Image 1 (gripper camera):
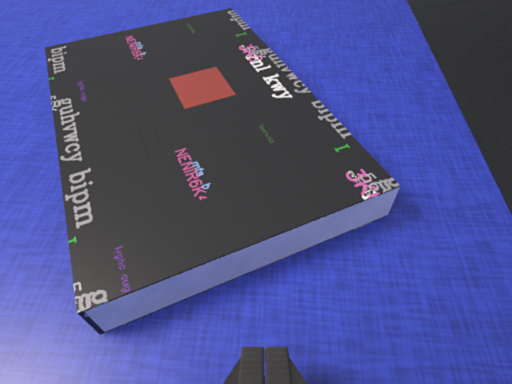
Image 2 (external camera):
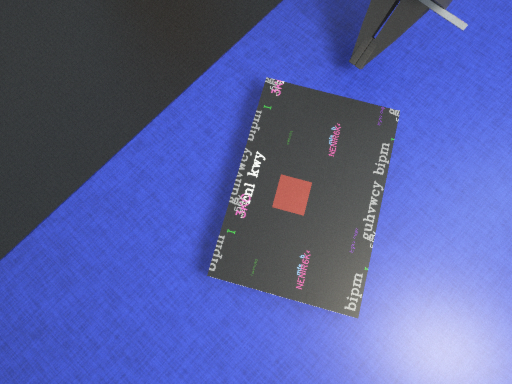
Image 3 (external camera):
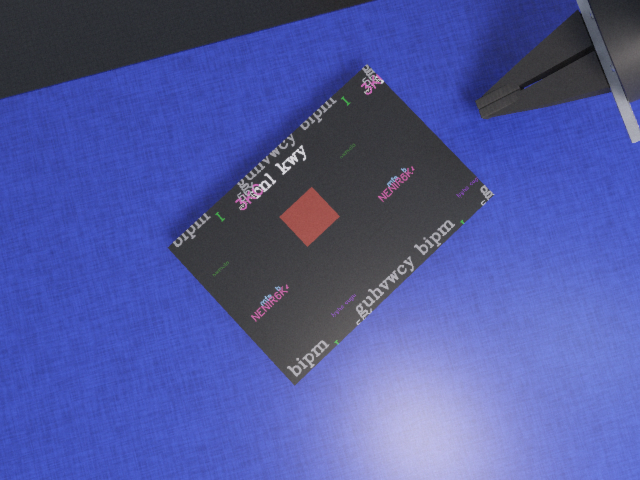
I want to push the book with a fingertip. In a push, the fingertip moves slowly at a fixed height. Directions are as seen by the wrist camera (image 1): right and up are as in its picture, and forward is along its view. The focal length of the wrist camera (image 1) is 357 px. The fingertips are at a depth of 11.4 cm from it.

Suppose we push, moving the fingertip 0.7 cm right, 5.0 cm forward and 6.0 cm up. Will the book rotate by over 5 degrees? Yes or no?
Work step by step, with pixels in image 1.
The push goes from (264, 366) to (277, 182).
In image 1, it goes mostly up.
The center of mass is at (187, 117). Projected to the push's height, it's at (185, 109).
The push's line passes right of the center of mass.
Pushing up, right of the center of mass, turns it counterclockwise.
Answer: Yes

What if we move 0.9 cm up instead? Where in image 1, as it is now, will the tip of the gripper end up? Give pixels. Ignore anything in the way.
(264, 338)

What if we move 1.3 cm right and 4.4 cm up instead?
(306, 228)
